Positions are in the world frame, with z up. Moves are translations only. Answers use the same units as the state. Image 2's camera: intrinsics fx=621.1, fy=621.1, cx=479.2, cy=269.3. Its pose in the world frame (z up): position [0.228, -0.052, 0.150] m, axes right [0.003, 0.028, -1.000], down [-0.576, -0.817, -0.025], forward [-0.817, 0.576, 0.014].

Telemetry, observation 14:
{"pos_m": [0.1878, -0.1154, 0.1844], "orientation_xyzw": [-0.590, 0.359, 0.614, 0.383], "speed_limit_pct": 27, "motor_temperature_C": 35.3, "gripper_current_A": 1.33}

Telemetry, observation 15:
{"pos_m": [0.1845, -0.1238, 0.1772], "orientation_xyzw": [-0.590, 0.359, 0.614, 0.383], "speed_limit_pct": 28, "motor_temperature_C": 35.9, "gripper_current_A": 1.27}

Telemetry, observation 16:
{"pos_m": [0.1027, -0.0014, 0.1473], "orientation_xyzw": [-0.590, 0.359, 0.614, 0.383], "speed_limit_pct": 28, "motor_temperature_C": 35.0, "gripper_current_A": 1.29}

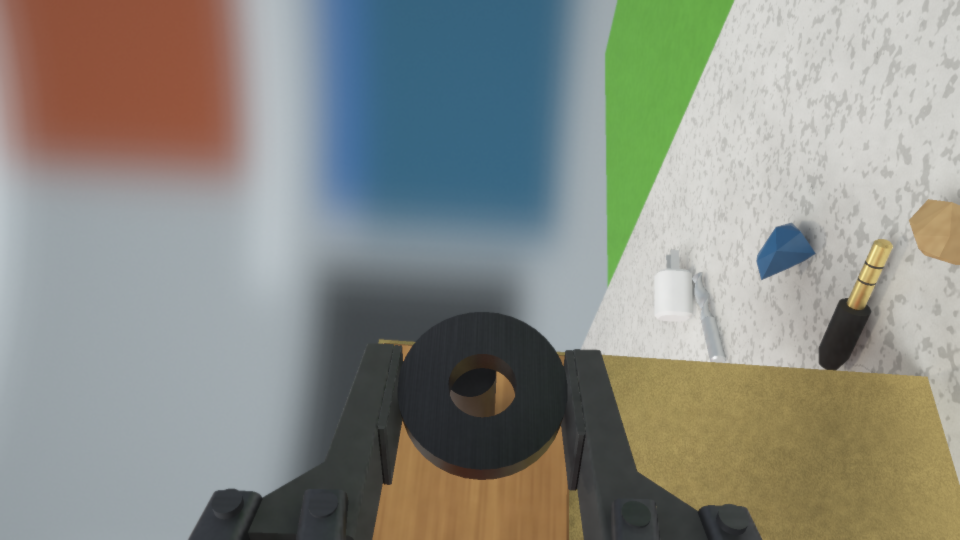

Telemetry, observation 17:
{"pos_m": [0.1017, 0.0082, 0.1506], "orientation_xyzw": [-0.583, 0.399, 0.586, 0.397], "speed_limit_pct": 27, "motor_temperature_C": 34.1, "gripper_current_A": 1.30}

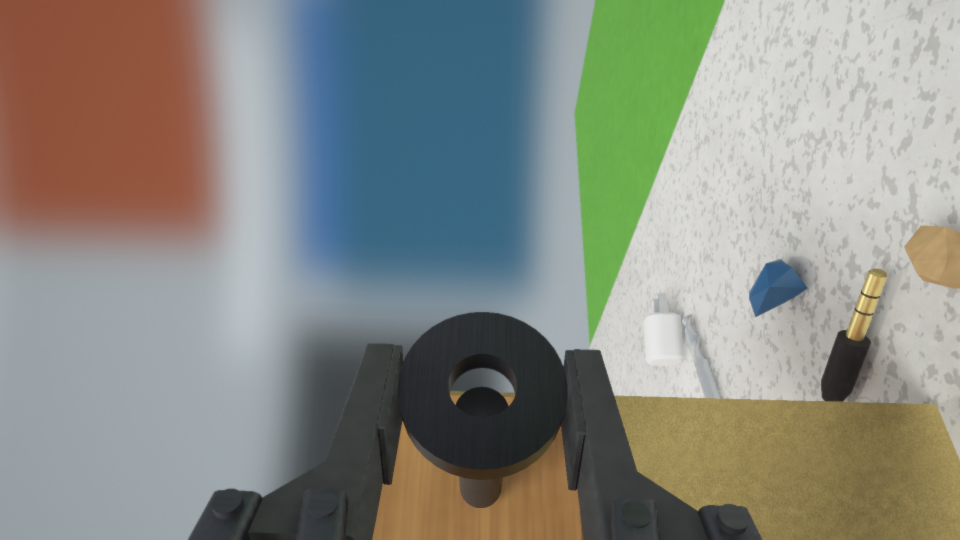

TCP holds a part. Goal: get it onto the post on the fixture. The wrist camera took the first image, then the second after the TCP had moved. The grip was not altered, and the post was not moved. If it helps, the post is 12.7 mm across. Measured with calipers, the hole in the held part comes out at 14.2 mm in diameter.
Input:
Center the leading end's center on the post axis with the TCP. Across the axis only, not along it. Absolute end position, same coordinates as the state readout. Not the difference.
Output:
[0.1017, 0.0082, 0.1507]
